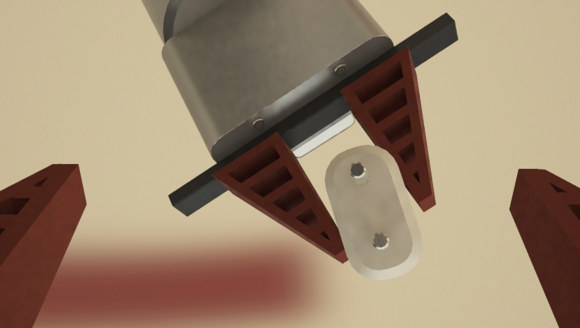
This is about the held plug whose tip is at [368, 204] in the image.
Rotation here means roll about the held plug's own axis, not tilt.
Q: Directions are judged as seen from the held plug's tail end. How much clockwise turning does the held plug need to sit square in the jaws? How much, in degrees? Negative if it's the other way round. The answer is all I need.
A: 15
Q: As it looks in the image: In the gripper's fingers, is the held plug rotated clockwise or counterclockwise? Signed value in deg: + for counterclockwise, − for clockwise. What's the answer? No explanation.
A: -15
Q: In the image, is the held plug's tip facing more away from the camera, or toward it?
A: toward
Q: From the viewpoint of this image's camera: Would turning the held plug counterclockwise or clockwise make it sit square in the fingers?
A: counterclockwise
